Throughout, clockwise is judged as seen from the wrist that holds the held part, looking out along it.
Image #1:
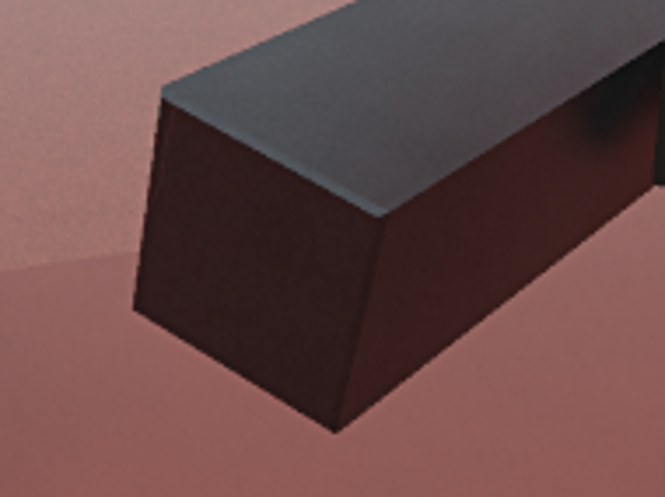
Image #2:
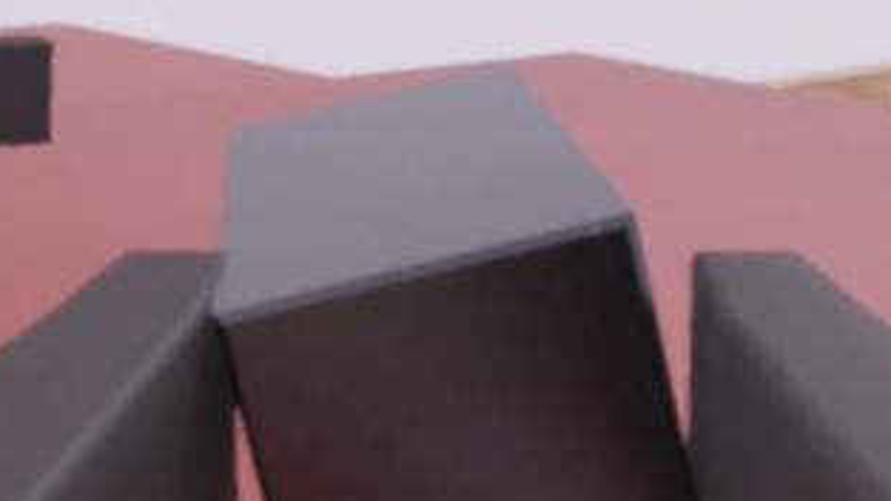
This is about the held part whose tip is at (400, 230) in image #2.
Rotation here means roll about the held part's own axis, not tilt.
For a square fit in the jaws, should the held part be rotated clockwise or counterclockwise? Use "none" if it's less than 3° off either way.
Clockwise
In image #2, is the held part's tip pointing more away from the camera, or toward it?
Away
